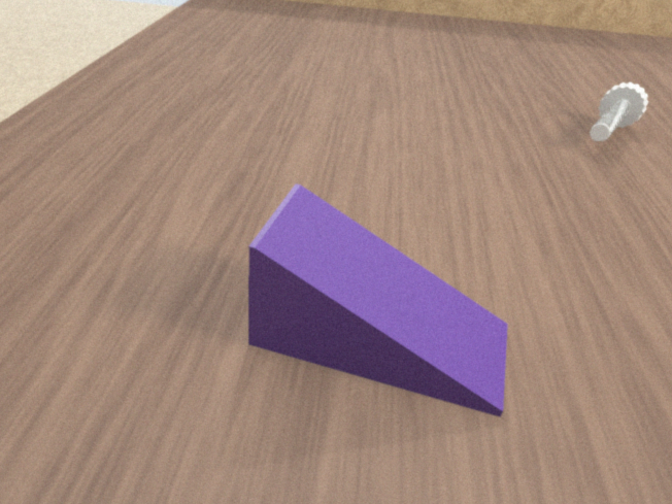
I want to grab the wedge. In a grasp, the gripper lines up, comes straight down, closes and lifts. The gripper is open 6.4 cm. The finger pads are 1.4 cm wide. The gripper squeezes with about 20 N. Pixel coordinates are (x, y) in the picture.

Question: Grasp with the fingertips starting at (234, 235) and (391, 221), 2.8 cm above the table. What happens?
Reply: A finger catches its edge, and pushes it aside.
